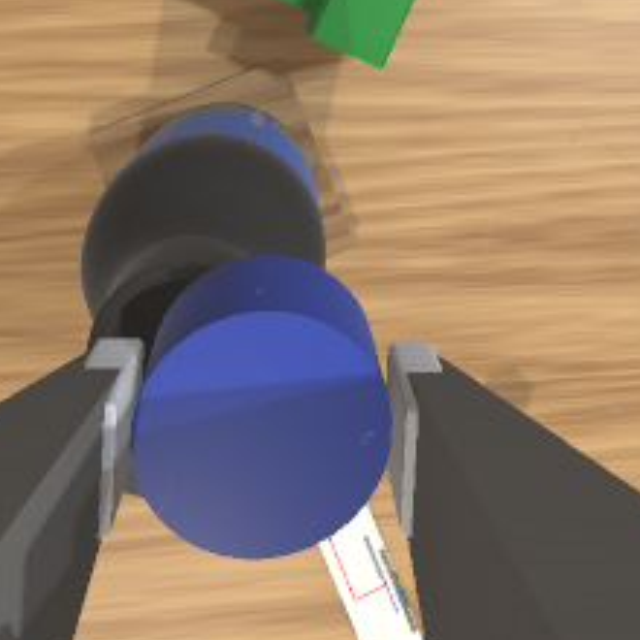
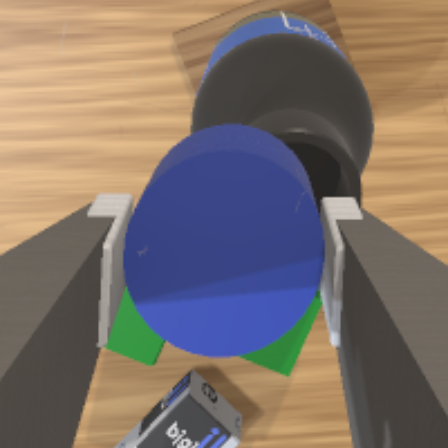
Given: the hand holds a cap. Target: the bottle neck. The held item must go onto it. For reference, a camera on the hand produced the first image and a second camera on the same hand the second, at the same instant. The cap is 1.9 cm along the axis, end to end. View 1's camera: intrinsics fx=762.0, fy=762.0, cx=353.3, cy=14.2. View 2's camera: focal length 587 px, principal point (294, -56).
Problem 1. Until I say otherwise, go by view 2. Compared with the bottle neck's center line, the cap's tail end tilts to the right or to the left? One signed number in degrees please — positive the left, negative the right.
-0.2
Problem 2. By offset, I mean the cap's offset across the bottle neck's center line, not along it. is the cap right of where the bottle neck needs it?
no
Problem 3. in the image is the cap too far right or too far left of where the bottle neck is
too far left
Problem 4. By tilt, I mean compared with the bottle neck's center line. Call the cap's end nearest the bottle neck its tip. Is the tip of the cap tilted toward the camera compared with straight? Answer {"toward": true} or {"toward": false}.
{"toward": false}
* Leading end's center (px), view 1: (264, 361)
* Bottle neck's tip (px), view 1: (180, 354)
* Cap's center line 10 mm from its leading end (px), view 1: (264, 398)
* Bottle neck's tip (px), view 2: (294, 198)
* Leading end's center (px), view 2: (229, 210)
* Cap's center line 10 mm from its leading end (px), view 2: (227, 230)
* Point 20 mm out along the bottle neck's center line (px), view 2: (301, 247)
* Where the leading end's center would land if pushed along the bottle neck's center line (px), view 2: (230, 201)
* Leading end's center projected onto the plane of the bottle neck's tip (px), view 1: (265, 349)
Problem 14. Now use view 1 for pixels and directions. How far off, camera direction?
2.1 mm too close to the camera.
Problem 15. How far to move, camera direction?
2.1 mm away from the camera.
